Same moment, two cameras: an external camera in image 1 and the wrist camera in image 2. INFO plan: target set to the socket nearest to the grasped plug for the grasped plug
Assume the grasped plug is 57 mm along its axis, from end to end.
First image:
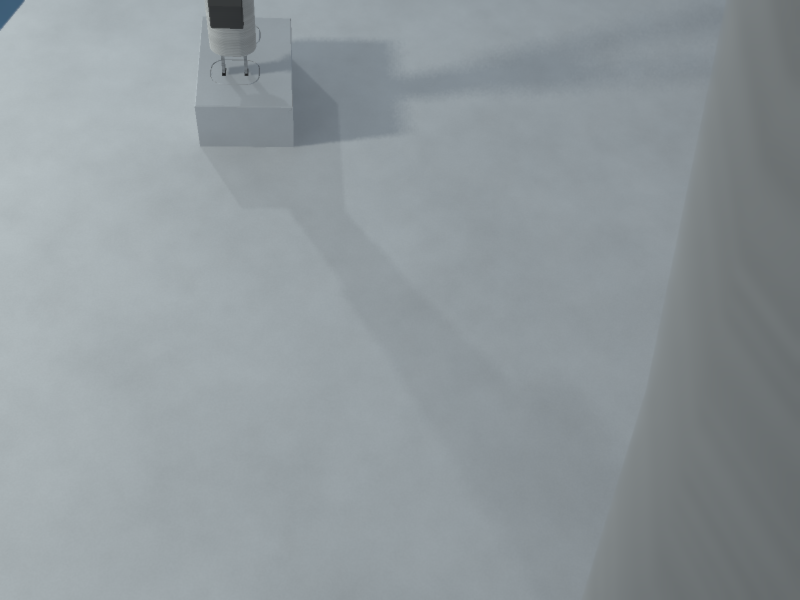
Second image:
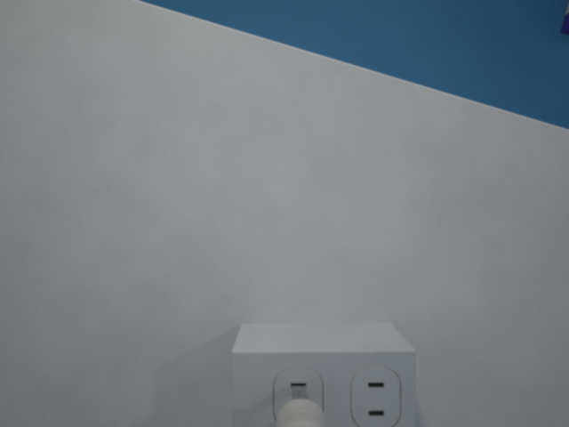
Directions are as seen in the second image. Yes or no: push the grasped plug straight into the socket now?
Yes. It's lined up and straight, so push it straight in.
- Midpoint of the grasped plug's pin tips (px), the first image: [235, 70]
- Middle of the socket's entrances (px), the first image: [235, 72]
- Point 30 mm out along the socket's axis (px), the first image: [231, 28]
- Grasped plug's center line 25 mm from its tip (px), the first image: [232, 33]
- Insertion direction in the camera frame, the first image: [-0.09, 0.59, 0.81]
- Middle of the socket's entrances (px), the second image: [298, 399]
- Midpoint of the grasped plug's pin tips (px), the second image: [298, 401]
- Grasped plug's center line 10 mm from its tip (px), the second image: [299, 418]
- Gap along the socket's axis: 1.3 mm
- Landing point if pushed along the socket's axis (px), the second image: [298, 399]
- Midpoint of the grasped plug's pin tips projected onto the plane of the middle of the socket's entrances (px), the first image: [235, 72]
